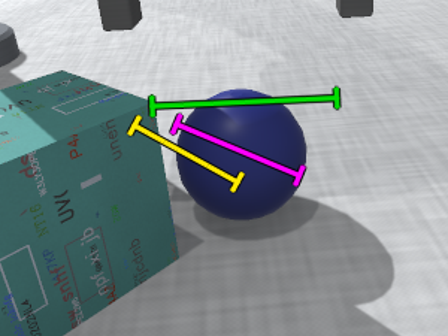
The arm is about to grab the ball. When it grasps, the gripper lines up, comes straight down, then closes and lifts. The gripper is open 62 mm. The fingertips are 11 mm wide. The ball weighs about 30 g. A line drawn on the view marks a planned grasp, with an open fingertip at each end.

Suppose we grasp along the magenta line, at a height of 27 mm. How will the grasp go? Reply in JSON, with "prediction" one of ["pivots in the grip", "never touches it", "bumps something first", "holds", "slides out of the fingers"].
{"prediction": "holds"}
